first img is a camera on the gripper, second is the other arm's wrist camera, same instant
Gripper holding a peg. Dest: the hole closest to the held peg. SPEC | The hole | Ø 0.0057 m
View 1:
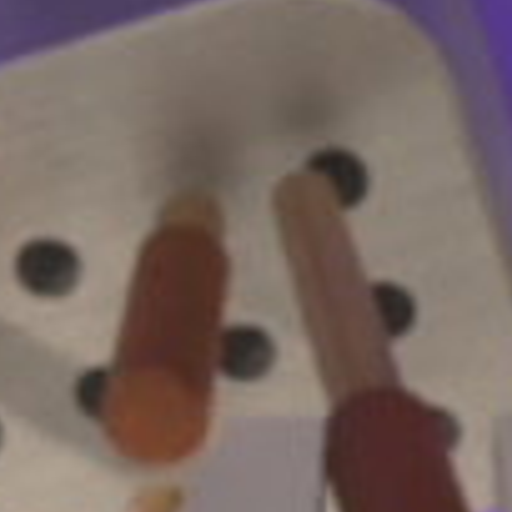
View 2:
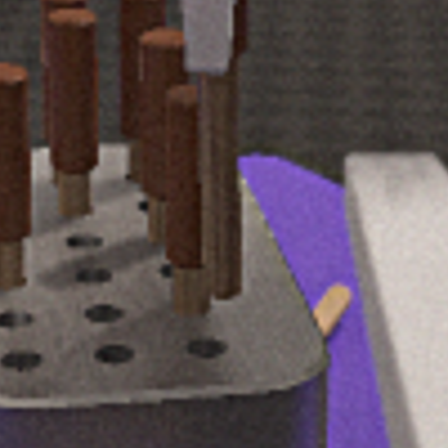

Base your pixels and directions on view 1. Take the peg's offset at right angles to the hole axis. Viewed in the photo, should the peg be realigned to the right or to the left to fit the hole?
Right
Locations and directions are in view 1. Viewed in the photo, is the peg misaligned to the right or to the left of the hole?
Left
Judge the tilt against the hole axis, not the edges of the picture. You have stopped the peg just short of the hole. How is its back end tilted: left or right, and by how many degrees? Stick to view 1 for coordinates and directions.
Right, 9°
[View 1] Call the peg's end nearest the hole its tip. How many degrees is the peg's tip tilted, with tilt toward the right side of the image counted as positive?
-9°
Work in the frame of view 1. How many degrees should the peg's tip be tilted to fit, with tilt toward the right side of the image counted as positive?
9°
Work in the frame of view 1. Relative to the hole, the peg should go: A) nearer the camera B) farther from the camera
B
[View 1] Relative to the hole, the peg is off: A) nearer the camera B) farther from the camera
A
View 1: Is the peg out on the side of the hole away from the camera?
No
